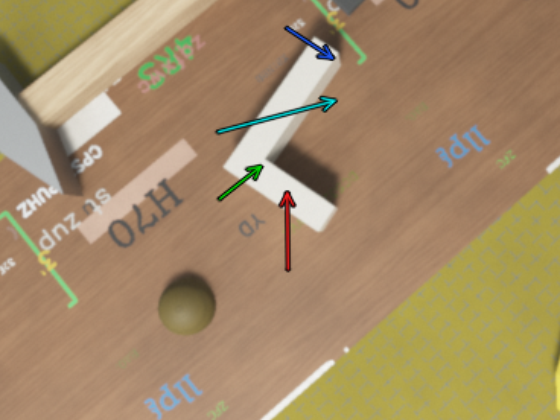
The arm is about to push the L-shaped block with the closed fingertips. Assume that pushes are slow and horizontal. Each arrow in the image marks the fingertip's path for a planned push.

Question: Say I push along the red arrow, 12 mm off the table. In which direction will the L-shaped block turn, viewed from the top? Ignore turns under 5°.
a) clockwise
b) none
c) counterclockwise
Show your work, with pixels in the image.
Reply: The push goes from [288, 269] to [287, 193].
In the image, it goes mostly up.
The center of mass is at [288, 142].
The push's line passes through the center of mass.
Pushing up, through the center of mass, slides it with almost no turn.
Answer: b
